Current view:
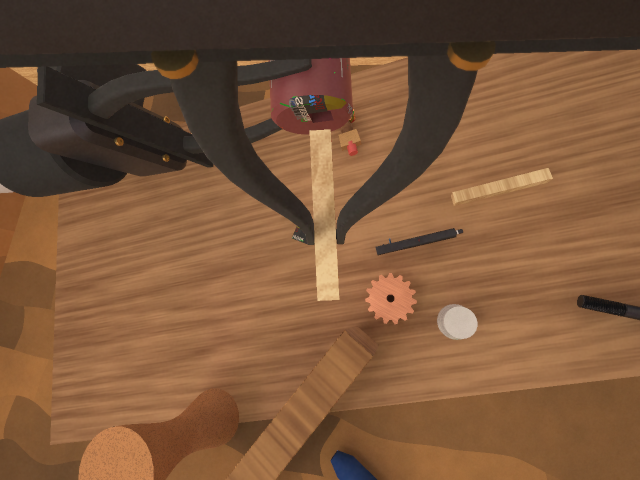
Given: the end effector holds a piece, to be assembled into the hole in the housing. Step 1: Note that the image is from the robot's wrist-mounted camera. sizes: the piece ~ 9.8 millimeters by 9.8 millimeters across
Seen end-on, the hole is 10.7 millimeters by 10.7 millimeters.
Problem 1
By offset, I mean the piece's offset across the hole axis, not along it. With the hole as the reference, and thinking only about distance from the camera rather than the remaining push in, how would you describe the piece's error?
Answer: Closer to the camera than the target

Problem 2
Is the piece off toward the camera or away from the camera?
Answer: toward the camera

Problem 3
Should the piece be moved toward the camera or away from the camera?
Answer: away from the camera

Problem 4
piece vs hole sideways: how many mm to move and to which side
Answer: 0.8 mm, right

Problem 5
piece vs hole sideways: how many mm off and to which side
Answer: 0.8 mm, left

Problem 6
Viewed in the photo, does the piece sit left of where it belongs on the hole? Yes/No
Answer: Yes
